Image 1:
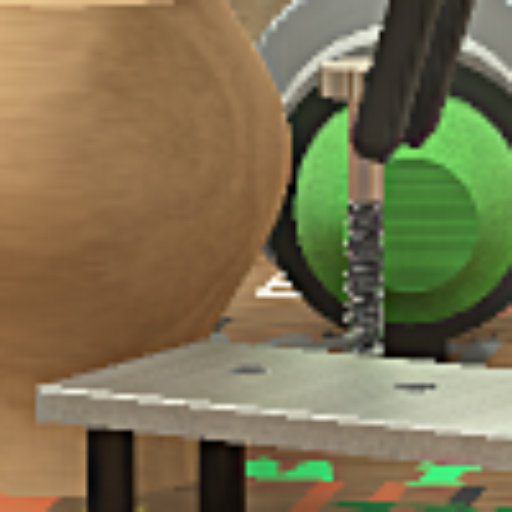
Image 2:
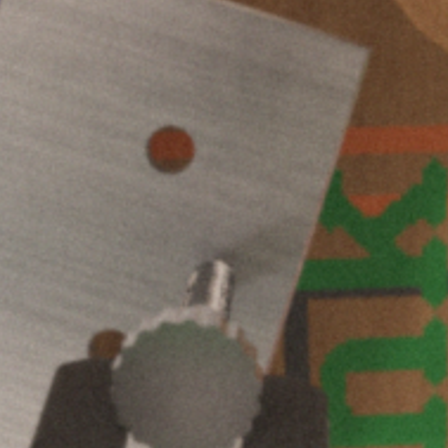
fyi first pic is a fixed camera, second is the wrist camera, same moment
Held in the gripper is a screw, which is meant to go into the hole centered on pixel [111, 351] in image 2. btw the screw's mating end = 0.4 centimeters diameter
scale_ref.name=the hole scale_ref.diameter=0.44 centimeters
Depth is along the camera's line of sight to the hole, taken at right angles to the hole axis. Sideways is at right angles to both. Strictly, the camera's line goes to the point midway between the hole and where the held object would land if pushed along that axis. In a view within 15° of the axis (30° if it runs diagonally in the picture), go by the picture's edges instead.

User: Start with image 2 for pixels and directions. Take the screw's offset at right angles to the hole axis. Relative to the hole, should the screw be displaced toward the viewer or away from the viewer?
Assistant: Away from the viewer
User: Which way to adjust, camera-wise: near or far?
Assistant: Far.
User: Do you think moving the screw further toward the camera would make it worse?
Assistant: Yes
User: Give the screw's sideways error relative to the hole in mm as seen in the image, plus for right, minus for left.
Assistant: +6 mm
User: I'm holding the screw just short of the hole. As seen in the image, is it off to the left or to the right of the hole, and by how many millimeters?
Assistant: To the right, 6 mm
